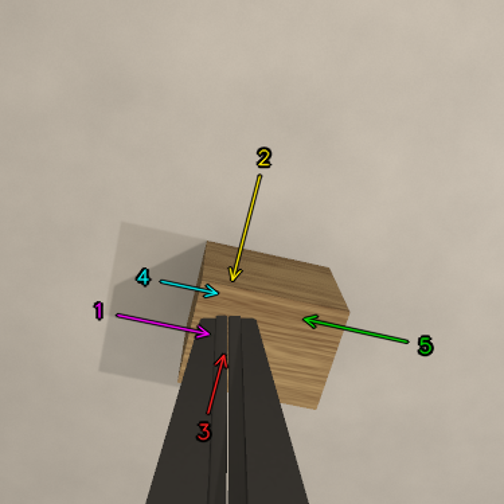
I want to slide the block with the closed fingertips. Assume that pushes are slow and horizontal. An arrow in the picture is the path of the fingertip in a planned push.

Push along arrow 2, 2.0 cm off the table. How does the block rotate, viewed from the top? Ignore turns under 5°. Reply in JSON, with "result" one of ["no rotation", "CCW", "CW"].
{"result": "CCW"}
